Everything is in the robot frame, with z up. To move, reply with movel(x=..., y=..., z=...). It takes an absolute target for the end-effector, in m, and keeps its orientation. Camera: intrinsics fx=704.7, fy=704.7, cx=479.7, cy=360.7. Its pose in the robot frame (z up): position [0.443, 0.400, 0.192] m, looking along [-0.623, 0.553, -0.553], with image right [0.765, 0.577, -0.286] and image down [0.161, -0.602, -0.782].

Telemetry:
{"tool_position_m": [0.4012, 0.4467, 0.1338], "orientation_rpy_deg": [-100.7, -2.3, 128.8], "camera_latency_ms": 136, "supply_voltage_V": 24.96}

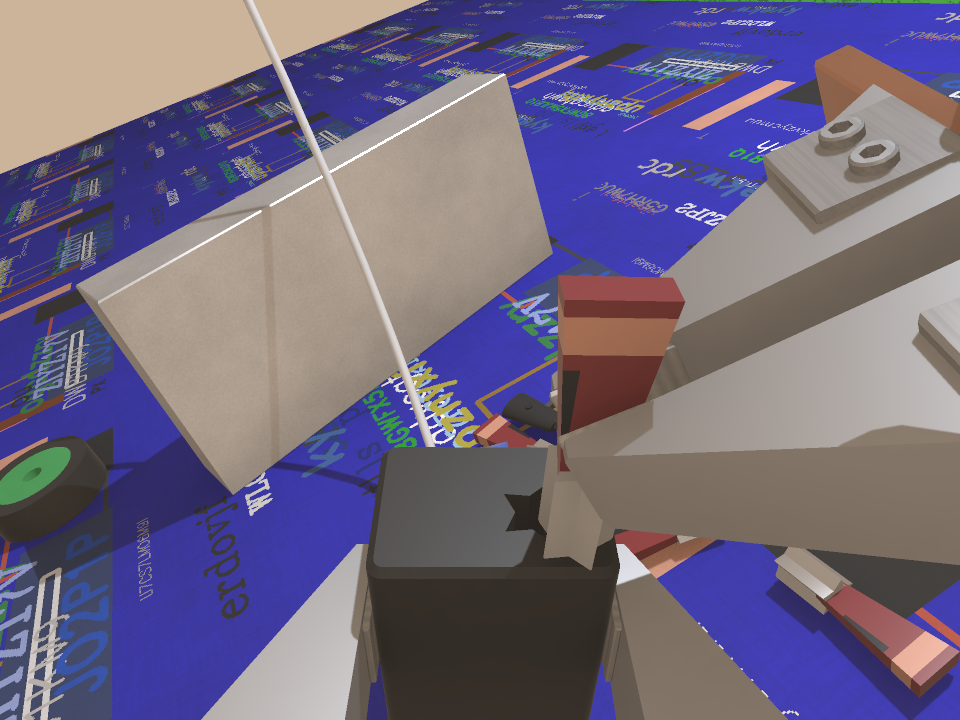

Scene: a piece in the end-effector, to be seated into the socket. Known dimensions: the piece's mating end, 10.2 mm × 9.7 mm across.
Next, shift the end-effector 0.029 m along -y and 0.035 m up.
movel(x=0.4012, y=0.4177, z=0.1688)

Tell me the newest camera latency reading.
136 ms

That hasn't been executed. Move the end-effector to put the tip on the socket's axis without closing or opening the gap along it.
movel(x=0.3947, y=0.4487, z=0.1352)
